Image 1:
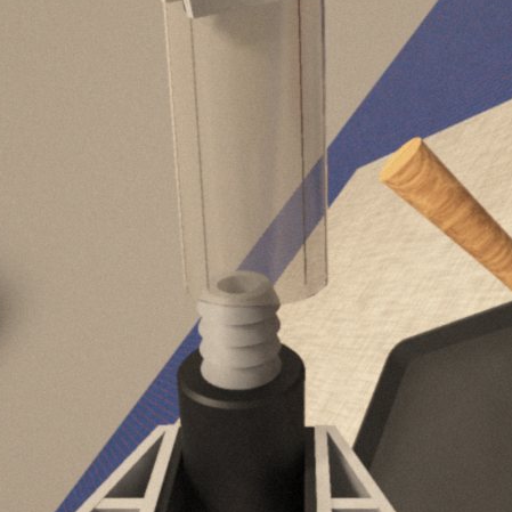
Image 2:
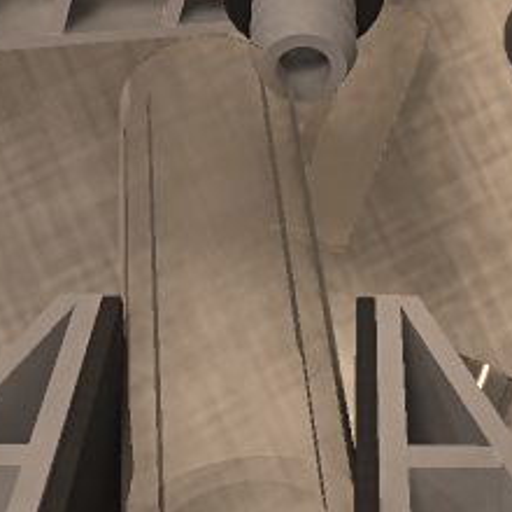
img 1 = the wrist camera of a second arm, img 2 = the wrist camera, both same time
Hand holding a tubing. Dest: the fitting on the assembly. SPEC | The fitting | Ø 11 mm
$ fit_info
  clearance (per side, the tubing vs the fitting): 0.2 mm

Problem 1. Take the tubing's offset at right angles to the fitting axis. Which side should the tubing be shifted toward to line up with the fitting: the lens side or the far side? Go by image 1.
the far side
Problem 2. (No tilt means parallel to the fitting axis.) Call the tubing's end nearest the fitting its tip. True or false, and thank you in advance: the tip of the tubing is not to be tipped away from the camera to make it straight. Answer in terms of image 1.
False
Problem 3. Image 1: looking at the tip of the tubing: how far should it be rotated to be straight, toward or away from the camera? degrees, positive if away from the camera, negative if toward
+7°
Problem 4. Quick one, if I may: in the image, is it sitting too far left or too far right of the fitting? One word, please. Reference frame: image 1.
right
